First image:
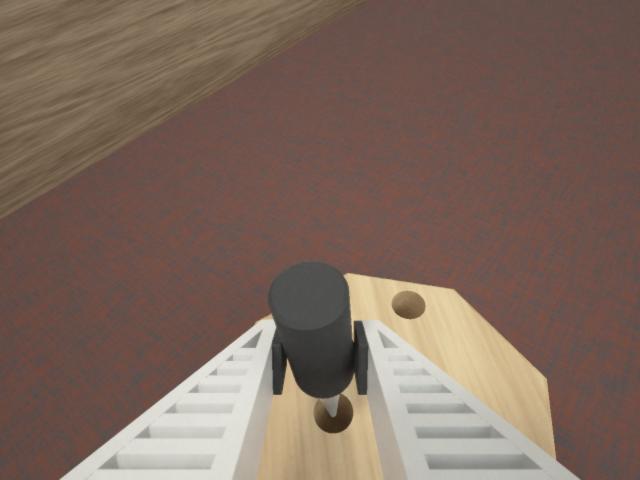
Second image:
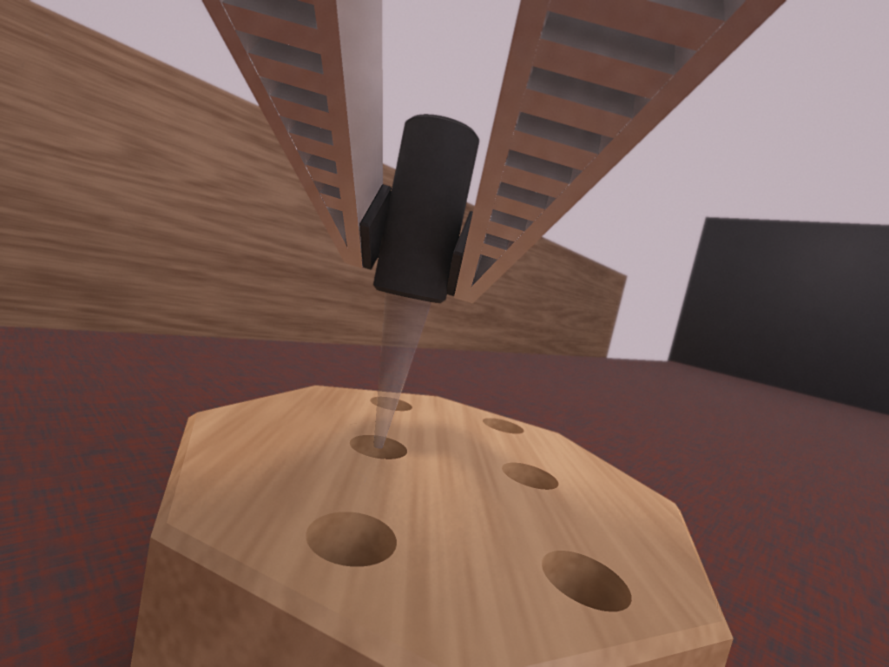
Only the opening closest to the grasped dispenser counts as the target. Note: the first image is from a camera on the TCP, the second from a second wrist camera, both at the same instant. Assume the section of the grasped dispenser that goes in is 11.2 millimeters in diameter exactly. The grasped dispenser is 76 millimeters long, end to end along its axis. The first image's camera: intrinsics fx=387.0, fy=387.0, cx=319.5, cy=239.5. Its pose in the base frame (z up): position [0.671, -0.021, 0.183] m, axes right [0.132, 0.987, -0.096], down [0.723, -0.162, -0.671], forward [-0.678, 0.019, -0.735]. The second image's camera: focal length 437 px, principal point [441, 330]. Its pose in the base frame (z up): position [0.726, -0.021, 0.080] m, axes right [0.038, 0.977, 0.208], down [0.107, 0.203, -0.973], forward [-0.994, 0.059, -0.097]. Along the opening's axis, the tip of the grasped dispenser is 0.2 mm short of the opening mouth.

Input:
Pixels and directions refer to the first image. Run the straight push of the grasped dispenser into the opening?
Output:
Yes. It's lined up and straight, so guide it straight in.
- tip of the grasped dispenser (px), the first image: [333, 413]
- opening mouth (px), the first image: [333, 412]
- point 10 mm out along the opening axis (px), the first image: [331, 401]
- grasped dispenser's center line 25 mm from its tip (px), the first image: [327, 386]
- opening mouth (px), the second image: [378, 446]
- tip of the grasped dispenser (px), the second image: [378, 446]
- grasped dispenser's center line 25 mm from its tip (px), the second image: [398, 347]
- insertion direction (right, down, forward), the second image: [-0.21, 0.97, 0.10]
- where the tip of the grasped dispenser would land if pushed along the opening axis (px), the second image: [377, 447]
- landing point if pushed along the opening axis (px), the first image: [333, 413]
